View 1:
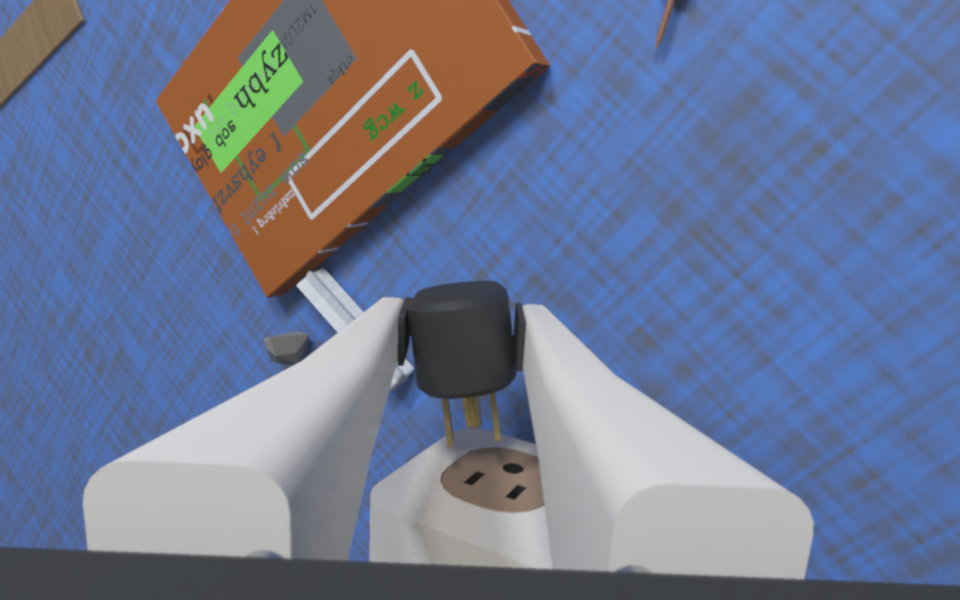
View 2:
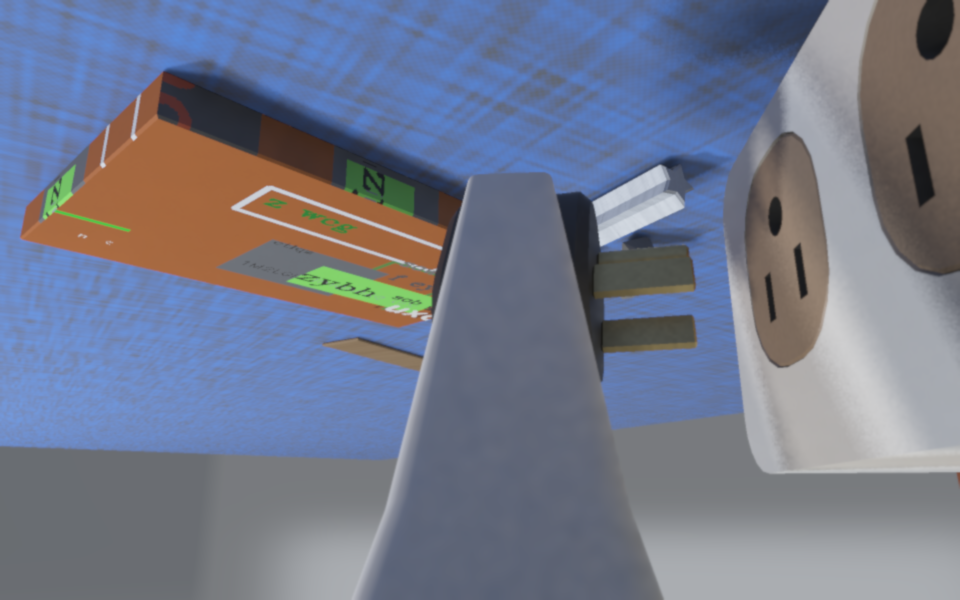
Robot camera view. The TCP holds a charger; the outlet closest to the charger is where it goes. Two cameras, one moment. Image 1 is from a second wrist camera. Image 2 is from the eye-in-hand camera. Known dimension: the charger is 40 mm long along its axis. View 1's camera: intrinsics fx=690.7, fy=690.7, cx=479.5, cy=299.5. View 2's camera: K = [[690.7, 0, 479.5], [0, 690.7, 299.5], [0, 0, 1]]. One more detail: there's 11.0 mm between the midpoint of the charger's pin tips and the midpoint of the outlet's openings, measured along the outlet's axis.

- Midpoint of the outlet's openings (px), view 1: (503, 477)
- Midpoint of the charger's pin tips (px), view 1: (474, 433)
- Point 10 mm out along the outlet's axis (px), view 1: (505, 444)
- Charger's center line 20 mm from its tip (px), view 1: (465, 363)
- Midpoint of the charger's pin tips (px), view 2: (692, 281)
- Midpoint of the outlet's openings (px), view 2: (780, 252)
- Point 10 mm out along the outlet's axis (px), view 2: (712, 254)
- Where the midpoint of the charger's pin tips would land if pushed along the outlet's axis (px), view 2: (761, 279)
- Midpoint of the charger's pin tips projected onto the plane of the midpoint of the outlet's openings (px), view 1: (472, 469)

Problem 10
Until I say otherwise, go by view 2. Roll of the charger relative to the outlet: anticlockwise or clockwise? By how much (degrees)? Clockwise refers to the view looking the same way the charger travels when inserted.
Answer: Anticlockwise, 29.7°

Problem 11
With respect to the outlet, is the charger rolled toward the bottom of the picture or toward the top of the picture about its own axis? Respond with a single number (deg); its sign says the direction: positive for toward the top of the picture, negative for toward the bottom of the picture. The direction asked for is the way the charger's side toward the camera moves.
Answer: +29.7

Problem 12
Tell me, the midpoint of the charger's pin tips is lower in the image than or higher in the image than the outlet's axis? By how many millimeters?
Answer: Lower, 4 mm

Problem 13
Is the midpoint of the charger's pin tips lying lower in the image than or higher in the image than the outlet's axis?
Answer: Lower

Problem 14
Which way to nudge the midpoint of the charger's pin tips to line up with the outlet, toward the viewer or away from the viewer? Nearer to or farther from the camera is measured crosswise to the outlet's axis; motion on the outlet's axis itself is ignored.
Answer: Toward

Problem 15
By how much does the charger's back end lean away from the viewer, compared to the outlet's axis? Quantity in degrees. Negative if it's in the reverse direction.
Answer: +10.5

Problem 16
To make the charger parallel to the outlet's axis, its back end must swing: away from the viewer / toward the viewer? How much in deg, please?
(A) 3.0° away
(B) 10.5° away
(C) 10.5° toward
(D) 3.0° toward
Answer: C
